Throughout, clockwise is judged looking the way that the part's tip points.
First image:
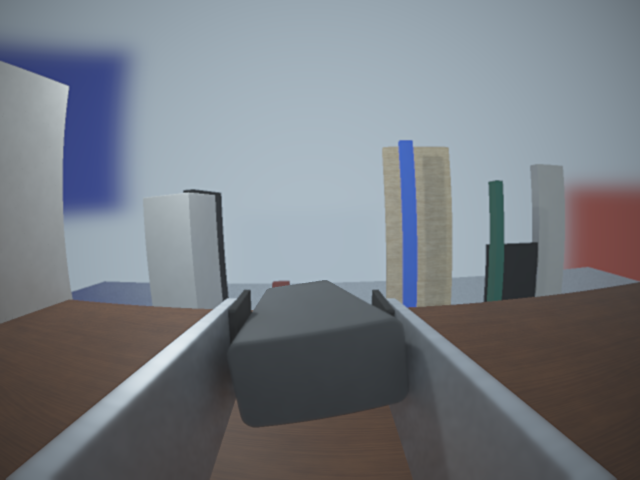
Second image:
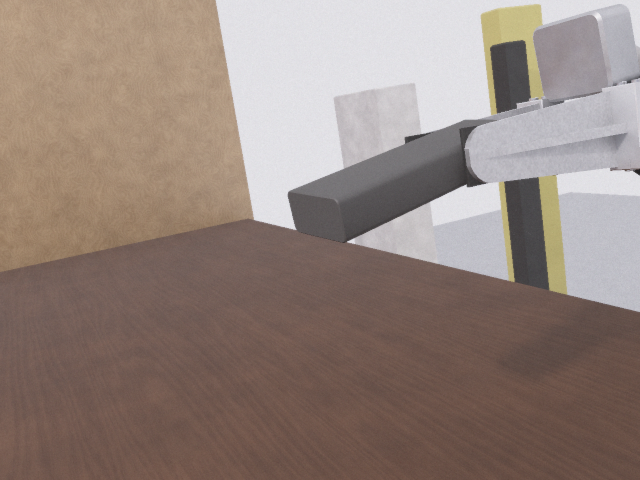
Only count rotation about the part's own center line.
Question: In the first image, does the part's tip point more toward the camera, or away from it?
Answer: away
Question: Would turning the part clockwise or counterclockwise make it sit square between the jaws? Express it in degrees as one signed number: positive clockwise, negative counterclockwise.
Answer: +8
